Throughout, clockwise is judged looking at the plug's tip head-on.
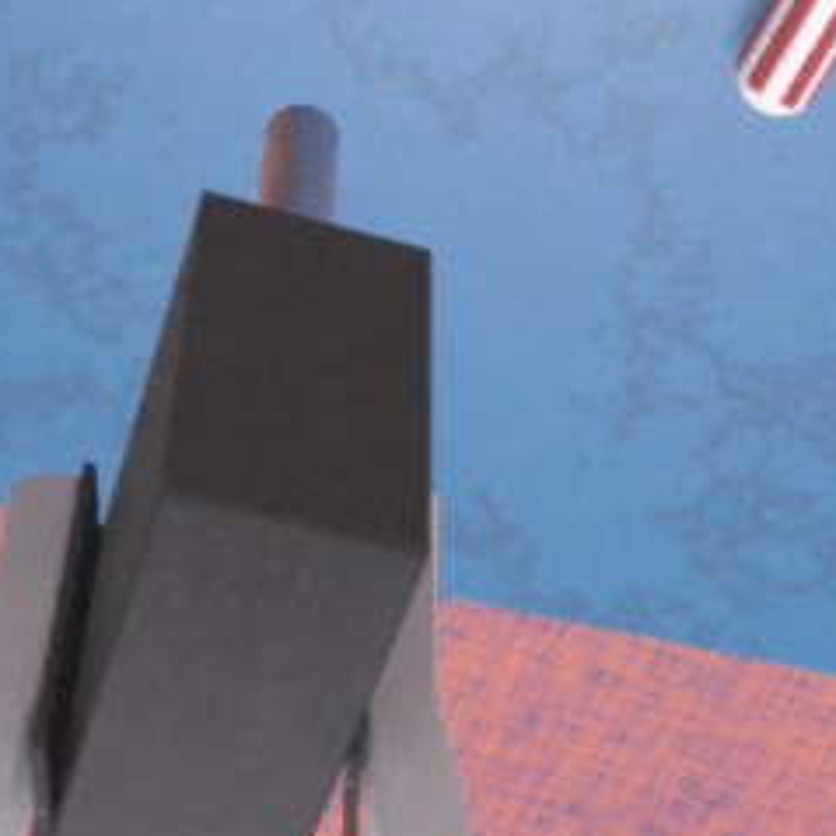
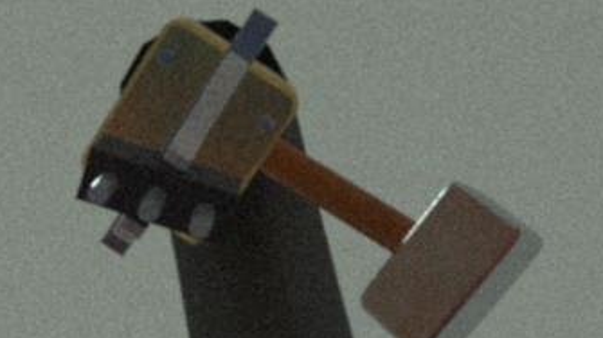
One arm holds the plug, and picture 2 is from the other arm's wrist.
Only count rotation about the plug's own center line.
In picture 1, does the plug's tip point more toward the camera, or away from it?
away

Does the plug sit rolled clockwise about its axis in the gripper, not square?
no
